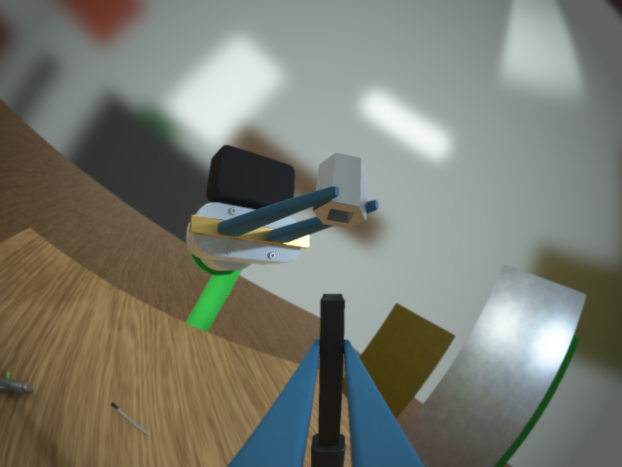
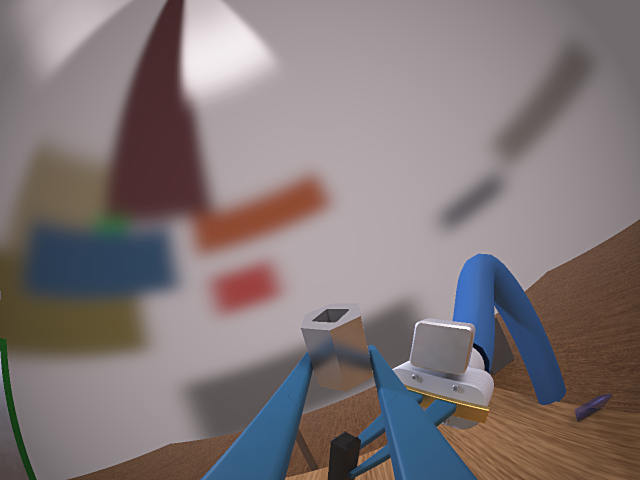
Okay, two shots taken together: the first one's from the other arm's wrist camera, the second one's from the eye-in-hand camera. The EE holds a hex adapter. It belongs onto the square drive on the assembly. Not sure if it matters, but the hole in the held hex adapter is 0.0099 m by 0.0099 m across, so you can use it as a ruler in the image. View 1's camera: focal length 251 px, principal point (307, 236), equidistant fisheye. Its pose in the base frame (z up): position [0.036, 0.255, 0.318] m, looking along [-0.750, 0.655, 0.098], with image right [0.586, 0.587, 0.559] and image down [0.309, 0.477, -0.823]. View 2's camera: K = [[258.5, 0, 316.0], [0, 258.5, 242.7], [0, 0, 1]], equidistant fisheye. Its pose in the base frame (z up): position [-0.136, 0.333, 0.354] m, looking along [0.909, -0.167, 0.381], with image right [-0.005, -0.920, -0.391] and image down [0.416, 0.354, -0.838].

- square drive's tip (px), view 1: (332, 294)
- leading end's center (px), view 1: (339, 216)
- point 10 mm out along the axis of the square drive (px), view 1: (332, 269)
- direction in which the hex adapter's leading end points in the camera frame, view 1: [-0.13, 0.91, -0.39]
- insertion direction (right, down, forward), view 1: [0.00, 0.99, -0.14]
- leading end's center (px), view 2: (345, 373)
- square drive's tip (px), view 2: (346, 437)
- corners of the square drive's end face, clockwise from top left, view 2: (333, 437), (345, 429), (359, 437), (347, 446)
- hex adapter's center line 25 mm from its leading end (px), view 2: (330, 315)
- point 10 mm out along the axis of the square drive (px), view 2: (348, 420)
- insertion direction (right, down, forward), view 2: [-0.03, 1.00, -0.01]
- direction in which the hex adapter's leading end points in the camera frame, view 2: [0.24, 0.96, 0.11]
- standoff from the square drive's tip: 31.8 mm
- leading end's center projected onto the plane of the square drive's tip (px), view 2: (340, 434)
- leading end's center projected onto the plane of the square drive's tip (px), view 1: (340, 294)
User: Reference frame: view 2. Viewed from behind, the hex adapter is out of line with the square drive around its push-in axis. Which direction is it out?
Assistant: Counterclockwise
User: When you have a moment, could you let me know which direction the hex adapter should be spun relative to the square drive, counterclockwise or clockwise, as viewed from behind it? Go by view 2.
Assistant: Clockwise
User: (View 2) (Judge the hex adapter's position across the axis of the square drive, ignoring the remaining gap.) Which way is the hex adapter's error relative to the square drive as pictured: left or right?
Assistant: Left
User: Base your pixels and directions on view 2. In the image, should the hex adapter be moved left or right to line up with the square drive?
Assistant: Right
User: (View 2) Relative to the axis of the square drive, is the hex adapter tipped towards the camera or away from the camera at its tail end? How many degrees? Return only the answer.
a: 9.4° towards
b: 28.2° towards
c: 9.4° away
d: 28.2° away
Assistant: a
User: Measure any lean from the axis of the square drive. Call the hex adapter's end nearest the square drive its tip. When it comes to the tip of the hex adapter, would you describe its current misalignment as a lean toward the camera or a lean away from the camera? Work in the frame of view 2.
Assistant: Away
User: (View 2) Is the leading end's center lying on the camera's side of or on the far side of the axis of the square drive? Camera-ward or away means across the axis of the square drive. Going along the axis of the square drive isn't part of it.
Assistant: far side
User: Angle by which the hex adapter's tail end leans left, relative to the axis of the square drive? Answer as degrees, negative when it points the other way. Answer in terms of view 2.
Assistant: 14.3
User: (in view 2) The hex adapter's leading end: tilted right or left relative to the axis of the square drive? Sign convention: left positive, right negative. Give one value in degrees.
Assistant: -14.3
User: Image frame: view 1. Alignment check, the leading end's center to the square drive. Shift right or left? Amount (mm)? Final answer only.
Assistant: left, 3.2 mm
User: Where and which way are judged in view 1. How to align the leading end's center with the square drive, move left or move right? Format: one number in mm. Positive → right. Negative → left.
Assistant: -3.2
